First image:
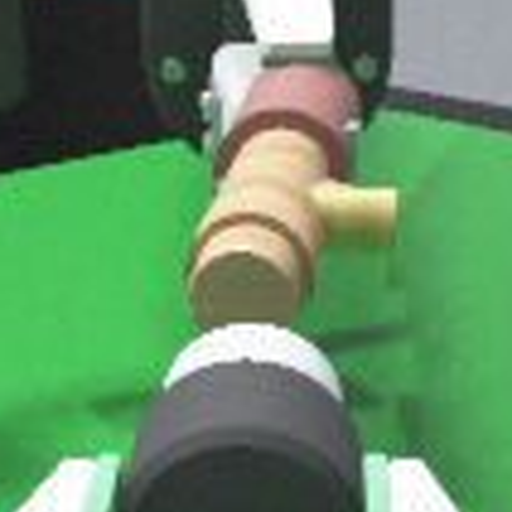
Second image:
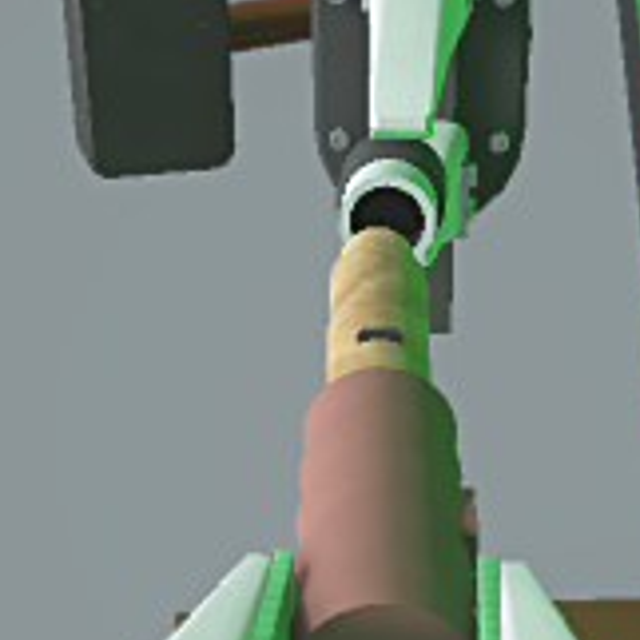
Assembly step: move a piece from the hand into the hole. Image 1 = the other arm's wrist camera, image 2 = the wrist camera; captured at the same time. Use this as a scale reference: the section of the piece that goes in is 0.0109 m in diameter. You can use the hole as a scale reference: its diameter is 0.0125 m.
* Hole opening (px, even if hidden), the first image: [252, 407]
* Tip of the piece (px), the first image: [240, 300]
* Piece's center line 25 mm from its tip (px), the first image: [262, 233]
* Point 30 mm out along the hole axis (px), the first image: [263, 283]
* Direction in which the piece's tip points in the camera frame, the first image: [-0.06, 0.32, -0.95]
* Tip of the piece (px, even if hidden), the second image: [377, 261]
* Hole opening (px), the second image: [387, 222]
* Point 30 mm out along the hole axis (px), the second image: [375, 287]
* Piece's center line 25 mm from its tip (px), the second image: [378, 335]
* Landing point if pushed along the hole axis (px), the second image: [387, 210]
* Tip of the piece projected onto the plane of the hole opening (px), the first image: [227, 407]

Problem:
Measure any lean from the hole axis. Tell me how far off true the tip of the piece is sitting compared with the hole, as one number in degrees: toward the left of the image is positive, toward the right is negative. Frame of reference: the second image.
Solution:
4°

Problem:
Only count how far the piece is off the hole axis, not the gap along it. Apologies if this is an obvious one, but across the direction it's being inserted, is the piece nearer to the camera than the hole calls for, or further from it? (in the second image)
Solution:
nearer

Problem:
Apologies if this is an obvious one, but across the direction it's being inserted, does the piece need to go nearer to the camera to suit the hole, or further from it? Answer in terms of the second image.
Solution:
further

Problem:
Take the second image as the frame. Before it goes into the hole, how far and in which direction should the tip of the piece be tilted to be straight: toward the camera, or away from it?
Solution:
3° away from the camera

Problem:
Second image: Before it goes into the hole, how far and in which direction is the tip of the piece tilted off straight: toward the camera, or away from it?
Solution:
3° toward the camera
